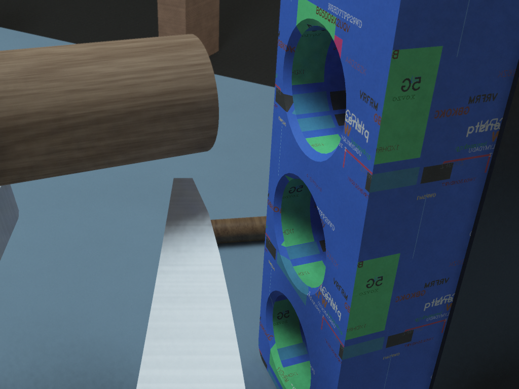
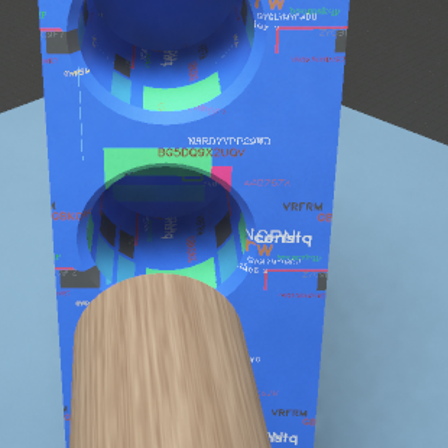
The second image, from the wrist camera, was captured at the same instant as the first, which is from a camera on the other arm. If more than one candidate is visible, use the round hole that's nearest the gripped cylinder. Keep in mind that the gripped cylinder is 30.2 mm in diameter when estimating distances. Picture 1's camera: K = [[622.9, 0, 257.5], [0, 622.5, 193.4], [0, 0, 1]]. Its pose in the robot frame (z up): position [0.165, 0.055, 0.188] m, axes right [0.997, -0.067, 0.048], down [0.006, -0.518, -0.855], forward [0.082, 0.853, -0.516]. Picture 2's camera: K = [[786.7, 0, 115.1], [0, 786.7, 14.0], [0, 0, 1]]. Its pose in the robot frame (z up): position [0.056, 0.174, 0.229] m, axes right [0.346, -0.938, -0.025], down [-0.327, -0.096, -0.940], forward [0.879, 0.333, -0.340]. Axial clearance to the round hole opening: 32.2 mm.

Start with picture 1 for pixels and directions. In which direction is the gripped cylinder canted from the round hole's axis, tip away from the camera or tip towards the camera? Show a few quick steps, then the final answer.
If it were straight, the gripped cylinder would be seen about 75° from end-on
It's seen about 71° from end-on
Its tail end leans 75 - 71 = 4° towards the camera, so its tip points away from the camera
Answer: Away

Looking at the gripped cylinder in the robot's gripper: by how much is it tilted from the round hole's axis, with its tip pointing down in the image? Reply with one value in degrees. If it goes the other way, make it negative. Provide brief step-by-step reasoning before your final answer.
Tip at (196, 93)
30 mm back along its center line: (79, 108)
If it were straight, that would be at (78, 105)
The difference has a component of 3.2 px down in the image
At about 4.2 px/mm, that's 3.2 / 4.2 = 0.8 mm
Its tail end leans asin(0.8 / 30) = 2° that way, so its tip points up in the image
Answer: -2

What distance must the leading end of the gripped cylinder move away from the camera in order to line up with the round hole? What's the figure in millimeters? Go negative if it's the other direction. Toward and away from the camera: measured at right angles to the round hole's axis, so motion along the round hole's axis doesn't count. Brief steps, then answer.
Picture 1: tip at (196, 93), round hole at (311, 91)
Picture 2: tip at (158, 343), round hole at (166, 241)
Let g be the gap along the axis, d the offset away from picture 1's camera, and s the offset downward in picture 1
s ≈ -2.6 mm
In picture 1 it looks 29.5 mm out along the axis: 0.9 g + 0.43 d = 29.5
In picture 2 it looks -1.8 mm across the axis (right is positive): -0.92 d + 0.38 s = -1.8
Solving: g = 32.4 mm, d = 0.9 mm
Answer: -0.9

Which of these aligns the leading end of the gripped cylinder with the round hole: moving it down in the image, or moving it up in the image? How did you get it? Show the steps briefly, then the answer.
Tip at (196, 93), round hole at (311, 91)
Gap along the axis ≈ 32.2 mm
Pushed straight in, it lands at (309, 82)
Its miss has a component of 9.4 px up in the image
Scale that way ≈ 3.67 px/mm
Offset = 9.4 / 3.67 = 2.6 mm
Answer: Down

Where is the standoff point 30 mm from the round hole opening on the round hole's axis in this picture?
(207, 102)

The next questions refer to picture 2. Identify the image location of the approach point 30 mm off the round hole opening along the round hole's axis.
(168, 343)

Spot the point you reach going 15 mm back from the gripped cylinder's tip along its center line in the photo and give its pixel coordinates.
(165, 413)

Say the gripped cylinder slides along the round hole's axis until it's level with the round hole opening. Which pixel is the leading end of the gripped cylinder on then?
(157, 234)
